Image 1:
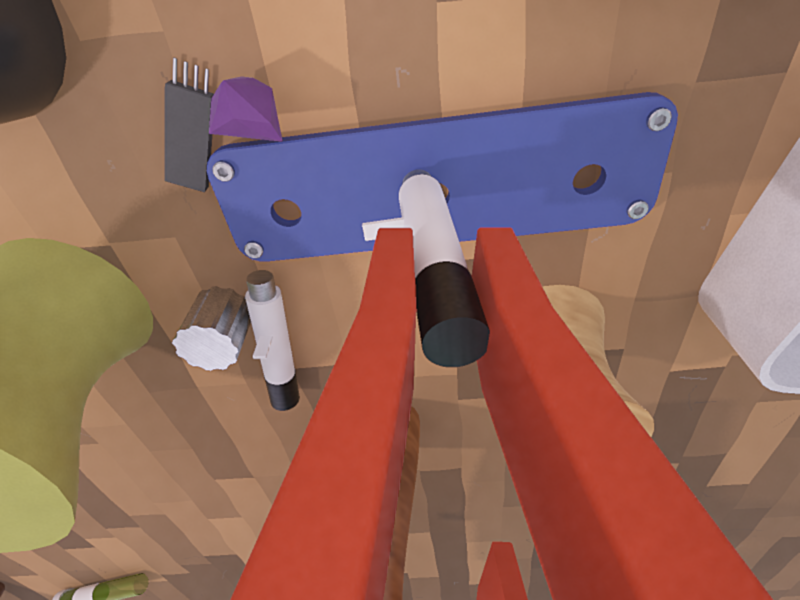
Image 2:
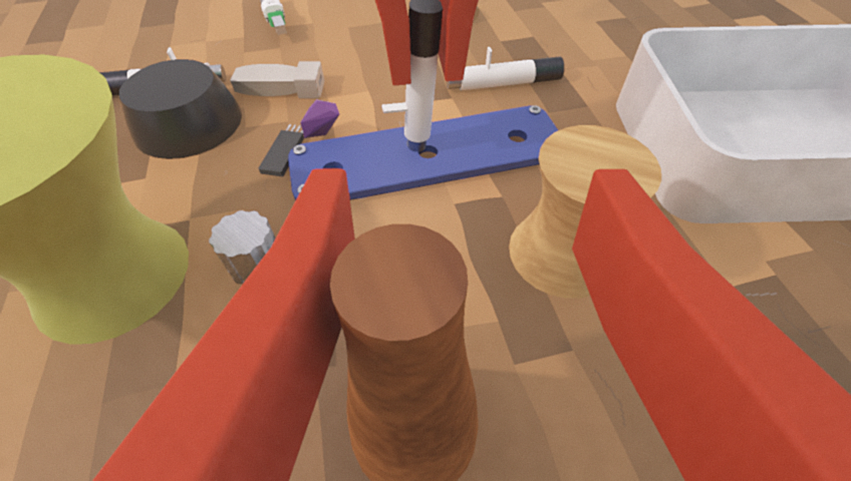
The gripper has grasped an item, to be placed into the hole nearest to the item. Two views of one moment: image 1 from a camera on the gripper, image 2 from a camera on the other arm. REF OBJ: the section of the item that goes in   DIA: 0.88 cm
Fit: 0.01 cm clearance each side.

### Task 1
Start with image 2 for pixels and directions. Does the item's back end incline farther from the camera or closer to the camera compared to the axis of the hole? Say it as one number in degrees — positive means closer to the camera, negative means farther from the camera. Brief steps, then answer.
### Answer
Leading end at (416, 145)
50 mm back along its center line: (423, 40)
If it were straight, that would be at (413, 40)
The difference has a component of 0.5 px farther from the camera
At about 1.44 px/mm, that's 0.5 / 1.44 = 0.3 mm
Its back end leans asin(0.3 / 50) = 0° that way
Final answer: 0
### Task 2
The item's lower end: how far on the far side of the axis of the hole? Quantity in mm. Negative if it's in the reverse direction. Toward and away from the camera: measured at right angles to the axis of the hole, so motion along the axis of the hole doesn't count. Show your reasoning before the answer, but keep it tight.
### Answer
Image 2: leading end at (416, 145), hole at (428, 151)
Image 1: leading end at (417, 183), hole at (433, 197)
Let g be the gap along the axis, d the offset away from image 2's camera, and s the offset to the right in image 2
s ≈ -5.2 mm
In image 2 it looks 2.7 mm out along the axis: 0.75 g + 0.67 d + 0.01 s = 2.7
In image 1 it looks -4.2 mm out along the axis: 0.45 g - 0.86 d + 0.24 s = -4.2
Solving: g = 0.4 mm, d = 3.6 mm
Final answer: +3.6
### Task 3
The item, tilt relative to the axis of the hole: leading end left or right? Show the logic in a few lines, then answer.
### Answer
Leading end at (416, 145)
50 mm back along its center line: (423, 40)
If it were straight, that would be at (413, 40)
The difference has a component of 10.3 px right
At about 2.73 px/mm, that's 10.3 / 2.73 = 3.8 mm
Its back end leans asin(3.8 / 50) = 4° that way, so its leading end points left
Final answer: left
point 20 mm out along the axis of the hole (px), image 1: (438, 233)
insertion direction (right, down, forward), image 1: [0.00, -0.63, 0.77]
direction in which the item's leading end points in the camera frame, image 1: [-0.08, -0.63, 0.77]
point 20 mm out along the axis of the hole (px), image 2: (427, 115)
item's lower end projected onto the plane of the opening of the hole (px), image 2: (416, 146)
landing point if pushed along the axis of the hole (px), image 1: (417, 183)
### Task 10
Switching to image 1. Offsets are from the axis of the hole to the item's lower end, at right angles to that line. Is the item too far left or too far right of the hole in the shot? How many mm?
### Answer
Left, 4.1 mm
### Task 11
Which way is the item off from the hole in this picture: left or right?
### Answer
left
